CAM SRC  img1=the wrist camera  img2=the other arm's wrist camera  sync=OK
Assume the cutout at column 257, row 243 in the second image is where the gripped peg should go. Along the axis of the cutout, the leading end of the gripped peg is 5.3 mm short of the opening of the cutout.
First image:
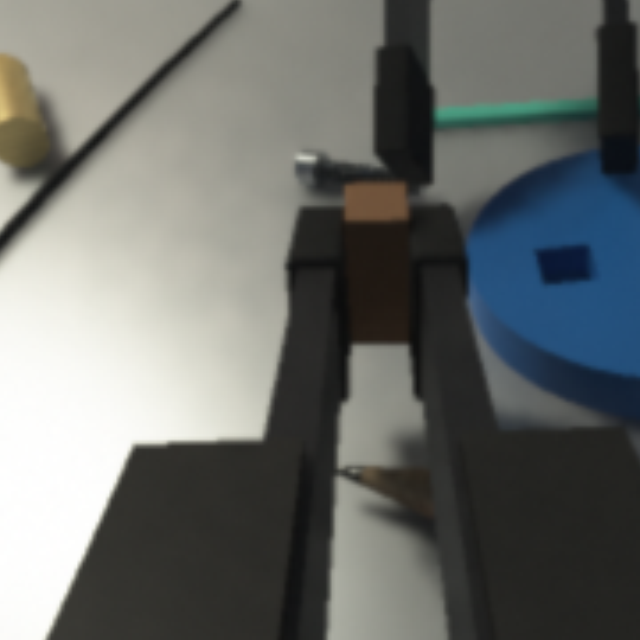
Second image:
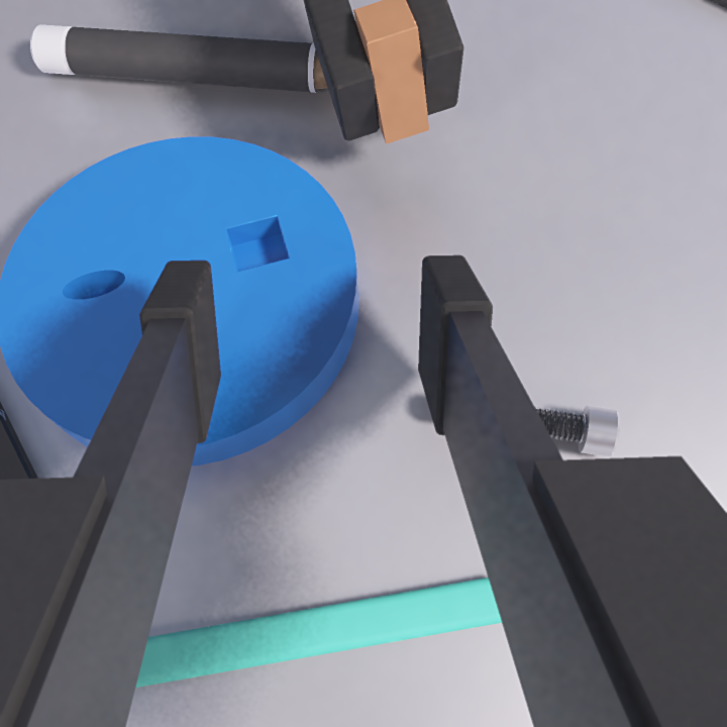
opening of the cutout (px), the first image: [567, 263]
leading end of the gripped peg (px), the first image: [379, 325]
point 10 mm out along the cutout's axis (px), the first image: [568, 222]
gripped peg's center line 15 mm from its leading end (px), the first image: [377, 262]
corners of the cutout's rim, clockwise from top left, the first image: [534, 249], [589, 243], [601, 278], [544, 284]
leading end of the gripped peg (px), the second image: [401, 121]
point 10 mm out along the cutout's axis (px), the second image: [248, 215]
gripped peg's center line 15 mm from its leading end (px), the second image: [393, 69]
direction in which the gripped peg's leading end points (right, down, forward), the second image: [0.16, 0.42, 0.89]
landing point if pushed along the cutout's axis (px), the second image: [401, 138]
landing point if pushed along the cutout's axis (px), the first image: [383, 347]
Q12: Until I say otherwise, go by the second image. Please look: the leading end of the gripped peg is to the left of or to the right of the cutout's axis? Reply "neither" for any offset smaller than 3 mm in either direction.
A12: right
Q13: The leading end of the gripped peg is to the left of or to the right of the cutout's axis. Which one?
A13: right
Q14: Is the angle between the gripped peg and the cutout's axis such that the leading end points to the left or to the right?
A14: right
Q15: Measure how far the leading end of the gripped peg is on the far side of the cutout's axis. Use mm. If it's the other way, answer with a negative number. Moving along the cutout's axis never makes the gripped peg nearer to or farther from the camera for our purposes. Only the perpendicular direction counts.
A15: +23
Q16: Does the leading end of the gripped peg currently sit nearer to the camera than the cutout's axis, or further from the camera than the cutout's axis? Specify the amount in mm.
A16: further, 23 mm
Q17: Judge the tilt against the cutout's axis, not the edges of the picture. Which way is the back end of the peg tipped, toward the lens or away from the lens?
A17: Away from the lens
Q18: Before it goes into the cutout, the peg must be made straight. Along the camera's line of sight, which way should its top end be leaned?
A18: Toward the camera
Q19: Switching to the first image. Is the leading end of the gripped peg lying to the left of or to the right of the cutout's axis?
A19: left
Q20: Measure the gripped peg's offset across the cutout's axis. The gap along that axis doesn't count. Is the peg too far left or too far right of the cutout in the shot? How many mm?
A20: Left, 36 mm
